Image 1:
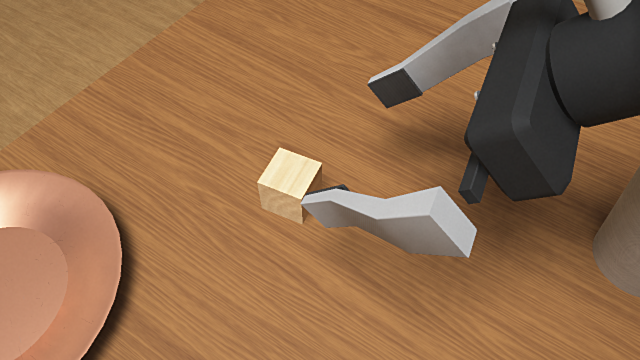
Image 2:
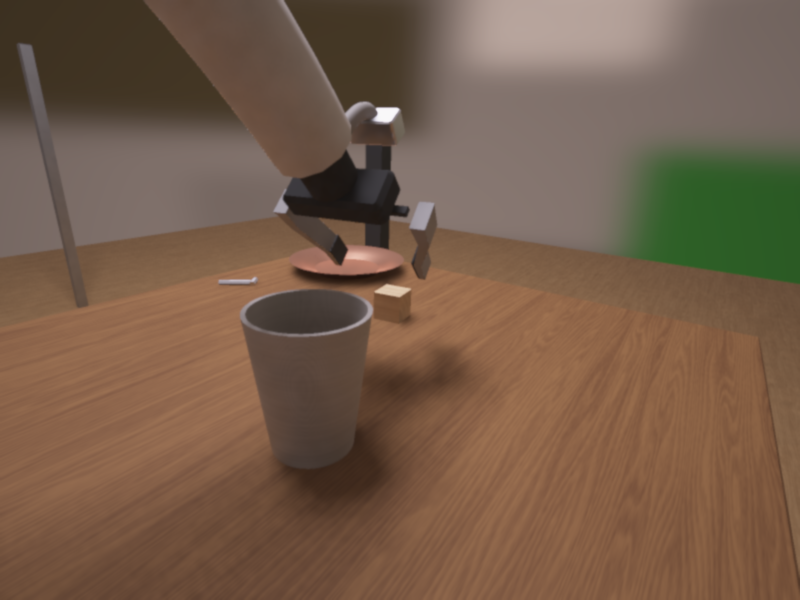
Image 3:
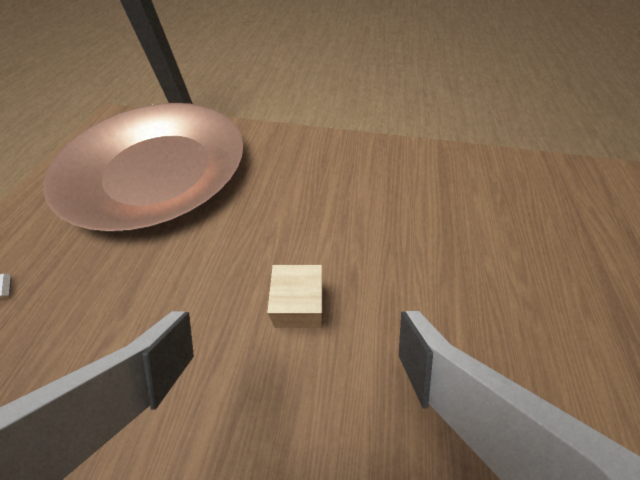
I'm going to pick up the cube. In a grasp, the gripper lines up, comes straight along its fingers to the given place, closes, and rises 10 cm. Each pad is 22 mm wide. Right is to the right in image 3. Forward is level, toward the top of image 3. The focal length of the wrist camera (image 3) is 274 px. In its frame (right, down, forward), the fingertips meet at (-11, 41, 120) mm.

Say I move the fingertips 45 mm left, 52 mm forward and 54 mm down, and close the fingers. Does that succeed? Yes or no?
No
